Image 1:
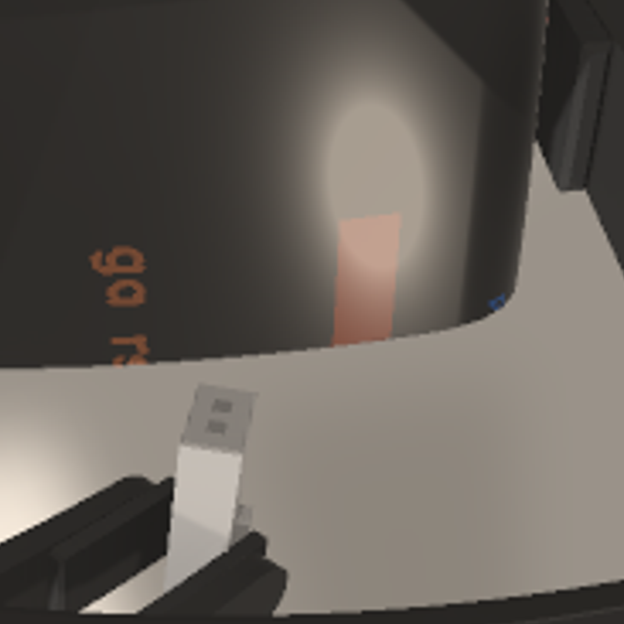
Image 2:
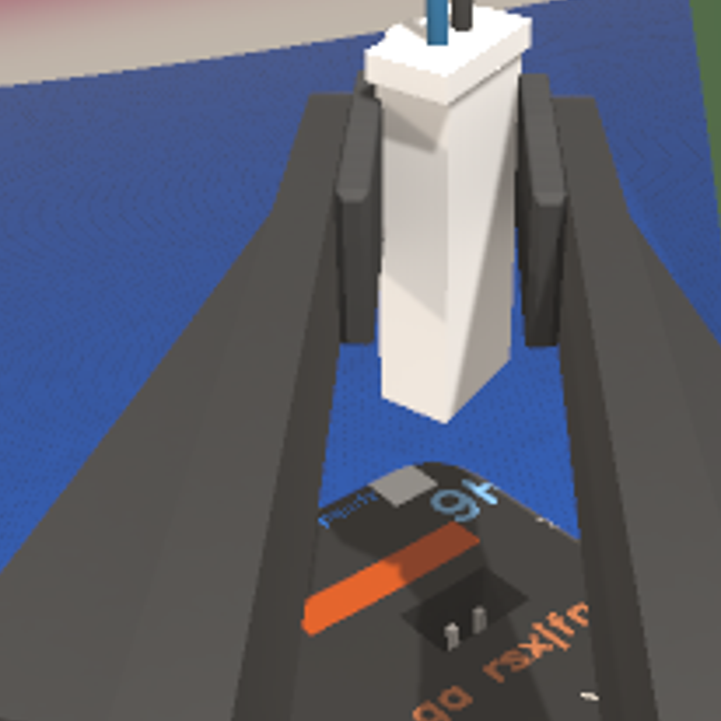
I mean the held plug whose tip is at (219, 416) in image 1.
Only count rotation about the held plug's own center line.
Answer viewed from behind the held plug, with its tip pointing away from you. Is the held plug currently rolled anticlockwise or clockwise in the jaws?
clockwise
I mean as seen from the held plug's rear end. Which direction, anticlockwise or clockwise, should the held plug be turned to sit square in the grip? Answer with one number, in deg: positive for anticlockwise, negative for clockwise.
32
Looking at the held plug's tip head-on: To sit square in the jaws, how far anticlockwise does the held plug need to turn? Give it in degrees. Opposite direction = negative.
-32
